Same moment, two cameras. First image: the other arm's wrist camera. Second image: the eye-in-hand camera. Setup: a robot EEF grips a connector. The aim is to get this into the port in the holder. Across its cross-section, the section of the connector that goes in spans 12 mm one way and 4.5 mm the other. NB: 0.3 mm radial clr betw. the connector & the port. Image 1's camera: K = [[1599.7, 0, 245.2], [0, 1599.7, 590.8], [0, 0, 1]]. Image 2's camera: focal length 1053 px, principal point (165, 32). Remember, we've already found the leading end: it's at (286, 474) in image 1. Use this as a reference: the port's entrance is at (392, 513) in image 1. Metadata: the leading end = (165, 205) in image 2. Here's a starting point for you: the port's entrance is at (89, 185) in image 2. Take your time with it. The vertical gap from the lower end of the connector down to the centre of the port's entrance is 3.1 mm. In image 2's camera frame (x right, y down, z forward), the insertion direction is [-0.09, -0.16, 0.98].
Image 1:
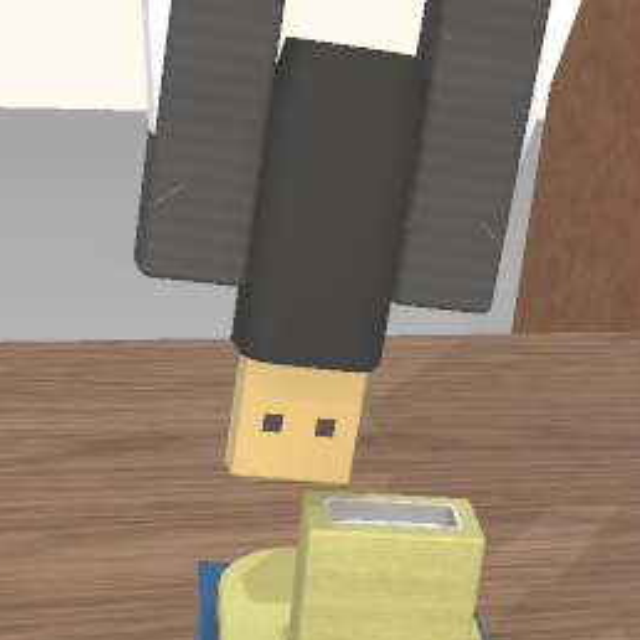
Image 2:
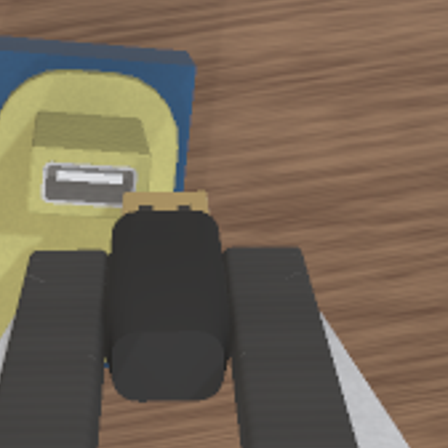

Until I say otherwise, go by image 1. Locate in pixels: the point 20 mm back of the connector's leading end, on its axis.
(317, 275)

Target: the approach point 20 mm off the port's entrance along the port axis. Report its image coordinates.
(416, 322)

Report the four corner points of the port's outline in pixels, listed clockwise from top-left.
(328, 499), (450, 506), (458, 527), (332, 521)

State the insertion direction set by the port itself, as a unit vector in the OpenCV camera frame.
[-0.07, 0.89, 0.46]

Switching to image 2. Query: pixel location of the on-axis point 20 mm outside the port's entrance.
(92, 232)

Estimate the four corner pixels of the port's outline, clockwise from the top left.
(47, 164), (134, 171), (130, 204), (44, 199)

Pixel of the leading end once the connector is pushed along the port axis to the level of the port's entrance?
(163, 198)

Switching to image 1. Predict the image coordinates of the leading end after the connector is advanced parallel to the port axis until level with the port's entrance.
(283, 502)

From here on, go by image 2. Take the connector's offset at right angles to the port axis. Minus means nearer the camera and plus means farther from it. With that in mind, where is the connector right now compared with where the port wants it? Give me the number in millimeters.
+4.1 mm

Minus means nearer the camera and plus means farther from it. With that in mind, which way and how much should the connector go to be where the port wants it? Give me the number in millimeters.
-4.1 mm

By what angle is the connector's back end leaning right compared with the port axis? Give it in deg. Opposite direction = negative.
-6

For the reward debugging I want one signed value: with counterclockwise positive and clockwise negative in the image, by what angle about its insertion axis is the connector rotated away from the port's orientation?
7°

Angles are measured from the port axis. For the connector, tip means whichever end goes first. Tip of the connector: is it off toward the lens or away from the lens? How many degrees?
Toward the lens, 5°

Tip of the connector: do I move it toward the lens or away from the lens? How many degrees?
Away from the lens, 5°

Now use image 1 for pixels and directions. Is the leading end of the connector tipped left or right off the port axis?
Left

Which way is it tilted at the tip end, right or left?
left
